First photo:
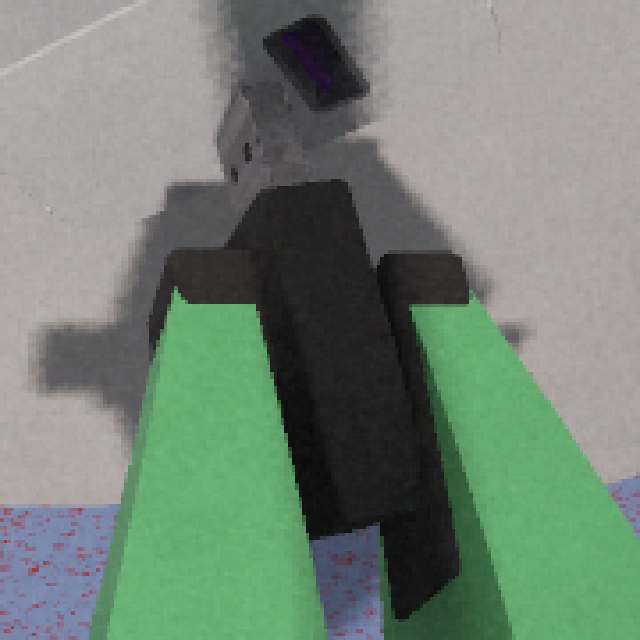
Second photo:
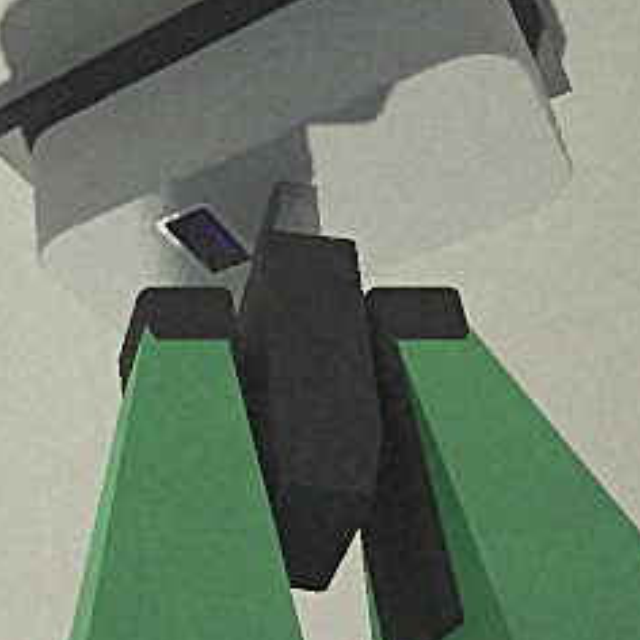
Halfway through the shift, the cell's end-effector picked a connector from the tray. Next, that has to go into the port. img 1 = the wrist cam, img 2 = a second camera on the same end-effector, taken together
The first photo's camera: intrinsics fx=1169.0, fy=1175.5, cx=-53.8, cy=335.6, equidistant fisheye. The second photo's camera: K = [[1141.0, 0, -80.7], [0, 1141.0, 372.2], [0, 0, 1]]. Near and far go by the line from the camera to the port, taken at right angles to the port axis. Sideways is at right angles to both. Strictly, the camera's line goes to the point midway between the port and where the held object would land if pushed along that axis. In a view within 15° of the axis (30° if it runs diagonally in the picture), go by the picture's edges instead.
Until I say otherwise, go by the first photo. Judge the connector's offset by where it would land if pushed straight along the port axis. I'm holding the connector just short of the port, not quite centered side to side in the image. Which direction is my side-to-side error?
Leftward.
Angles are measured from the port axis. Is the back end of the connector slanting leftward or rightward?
It slants rightward.
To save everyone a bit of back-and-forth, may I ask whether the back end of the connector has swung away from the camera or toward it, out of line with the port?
Away
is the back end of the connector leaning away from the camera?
yes
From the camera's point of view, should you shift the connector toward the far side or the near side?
The near side
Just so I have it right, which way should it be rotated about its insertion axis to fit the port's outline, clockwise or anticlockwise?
Anticlockwise
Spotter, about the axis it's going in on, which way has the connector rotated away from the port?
Clockwise
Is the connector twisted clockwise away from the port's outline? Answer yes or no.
Yes
